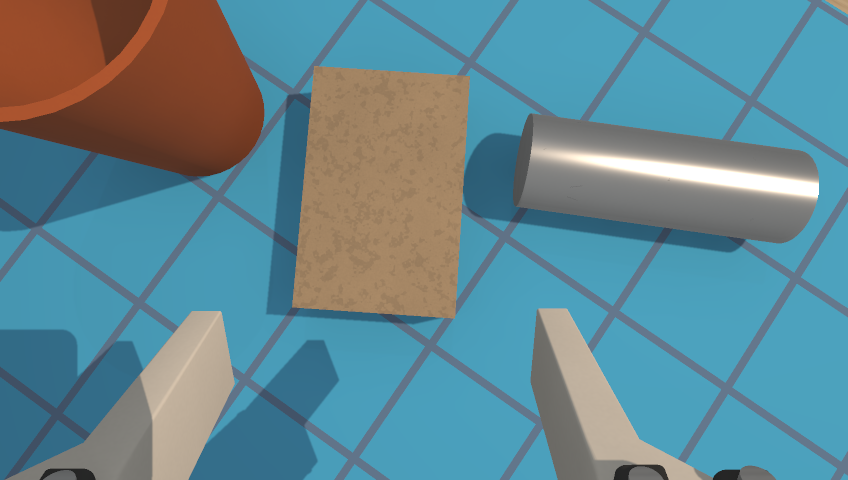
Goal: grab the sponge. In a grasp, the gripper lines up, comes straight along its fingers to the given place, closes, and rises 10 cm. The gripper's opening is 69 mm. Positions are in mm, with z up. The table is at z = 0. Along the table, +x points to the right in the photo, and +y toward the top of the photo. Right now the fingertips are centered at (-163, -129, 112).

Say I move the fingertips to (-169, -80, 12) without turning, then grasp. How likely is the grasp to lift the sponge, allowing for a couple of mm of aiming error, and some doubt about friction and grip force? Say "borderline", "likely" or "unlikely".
borderline
